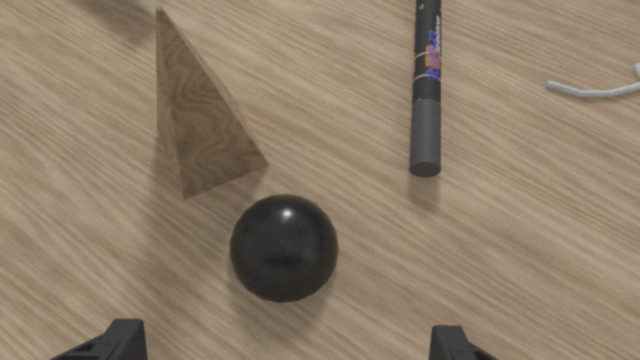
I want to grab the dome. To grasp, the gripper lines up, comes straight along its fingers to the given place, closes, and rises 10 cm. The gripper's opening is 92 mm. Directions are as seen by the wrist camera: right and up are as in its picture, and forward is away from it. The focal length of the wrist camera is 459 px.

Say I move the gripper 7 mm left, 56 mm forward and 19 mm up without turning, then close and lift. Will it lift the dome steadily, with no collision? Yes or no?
No
